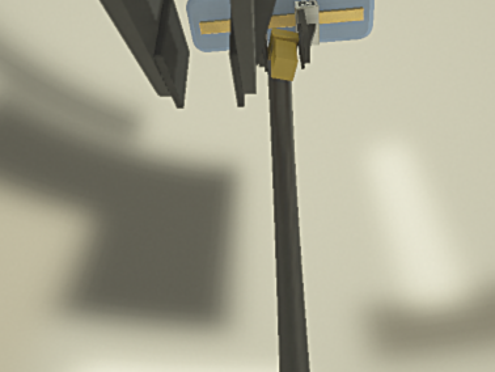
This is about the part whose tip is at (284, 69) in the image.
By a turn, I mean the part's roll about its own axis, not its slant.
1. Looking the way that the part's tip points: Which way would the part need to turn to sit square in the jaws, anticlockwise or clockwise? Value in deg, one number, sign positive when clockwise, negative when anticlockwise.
16.5
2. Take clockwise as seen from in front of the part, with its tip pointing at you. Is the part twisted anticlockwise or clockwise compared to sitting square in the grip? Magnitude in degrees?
16.5 degrees clockwise
